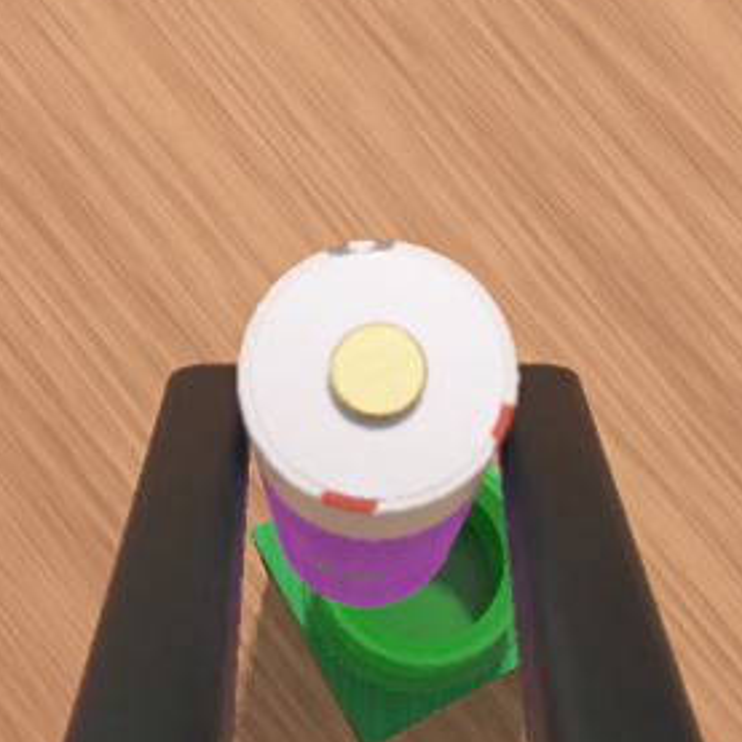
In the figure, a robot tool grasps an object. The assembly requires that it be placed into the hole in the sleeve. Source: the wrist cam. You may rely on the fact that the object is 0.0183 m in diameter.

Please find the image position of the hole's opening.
(424, 558)

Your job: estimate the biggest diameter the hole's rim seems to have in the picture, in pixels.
162 px

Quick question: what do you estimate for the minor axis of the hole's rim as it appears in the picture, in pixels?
160 px

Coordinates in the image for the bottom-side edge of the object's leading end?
(365, 607)

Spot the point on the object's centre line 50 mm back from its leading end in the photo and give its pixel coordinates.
(374, 419)

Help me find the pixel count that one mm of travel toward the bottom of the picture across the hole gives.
8.1

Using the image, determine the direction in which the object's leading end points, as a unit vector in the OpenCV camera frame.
[0.00, 0.17, 0.99]

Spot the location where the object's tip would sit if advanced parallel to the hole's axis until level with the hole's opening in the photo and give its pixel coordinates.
(361, 559)

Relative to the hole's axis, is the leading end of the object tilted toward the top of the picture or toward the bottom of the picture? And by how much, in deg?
0°

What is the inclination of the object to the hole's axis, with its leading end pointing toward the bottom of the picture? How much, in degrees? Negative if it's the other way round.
0

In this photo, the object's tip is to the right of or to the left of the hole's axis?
left

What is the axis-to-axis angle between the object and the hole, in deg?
0°
